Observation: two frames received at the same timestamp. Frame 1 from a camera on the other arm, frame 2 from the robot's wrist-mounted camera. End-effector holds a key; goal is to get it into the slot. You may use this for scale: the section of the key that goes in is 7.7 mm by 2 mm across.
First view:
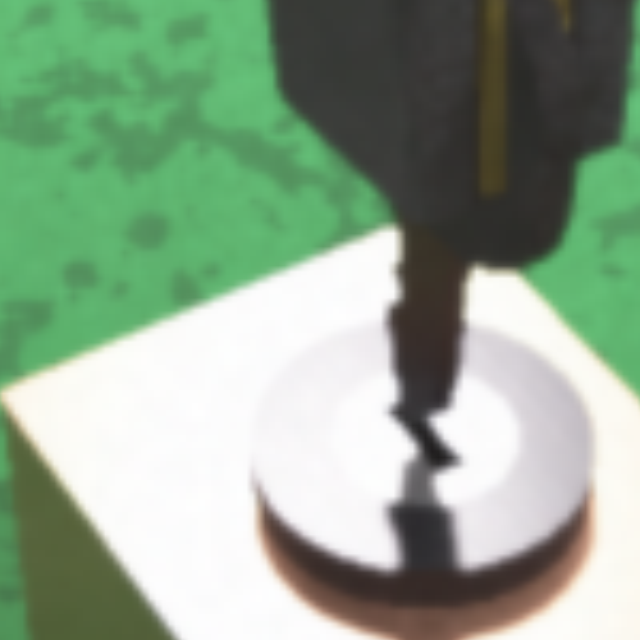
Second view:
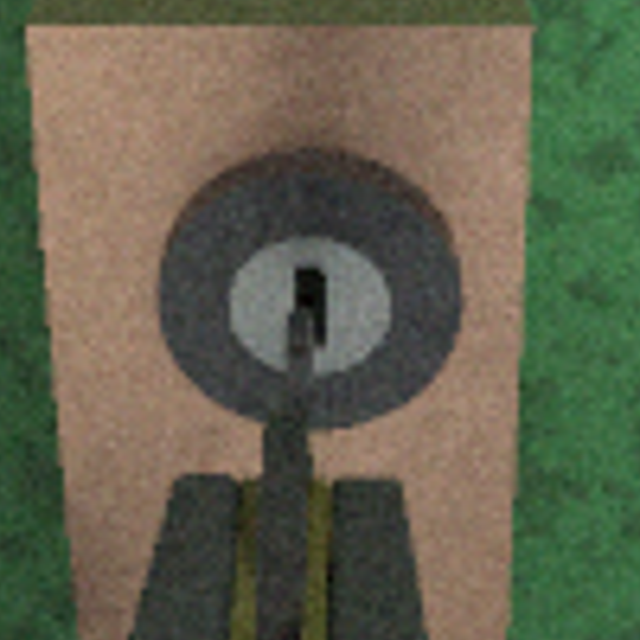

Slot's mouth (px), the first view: [424, 436]
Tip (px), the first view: [413, 406]
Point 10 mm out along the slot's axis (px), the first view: [428, 340]
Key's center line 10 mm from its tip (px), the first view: [422, 315]
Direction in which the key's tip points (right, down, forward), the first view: [-0.07, 0.67, 0.74]
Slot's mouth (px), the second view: [309, 307]
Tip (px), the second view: [300, 322]
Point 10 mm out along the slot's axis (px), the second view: [307, 373]
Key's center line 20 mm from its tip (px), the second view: [293, 479]
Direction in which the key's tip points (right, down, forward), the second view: [0.00, -0.48, 0.88]
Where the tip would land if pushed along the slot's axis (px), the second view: [301, 302]
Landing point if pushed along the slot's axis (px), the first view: [412, 435]

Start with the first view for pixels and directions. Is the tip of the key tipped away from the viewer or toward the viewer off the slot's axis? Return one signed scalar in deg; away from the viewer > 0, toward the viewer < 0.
3

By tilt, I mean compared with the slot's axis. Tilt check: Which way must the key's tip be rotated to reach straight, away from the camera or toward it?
The tip must be rotated 3° toward the camera.

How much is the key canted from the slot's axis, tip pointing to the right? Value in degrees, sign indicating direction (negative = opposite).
-2
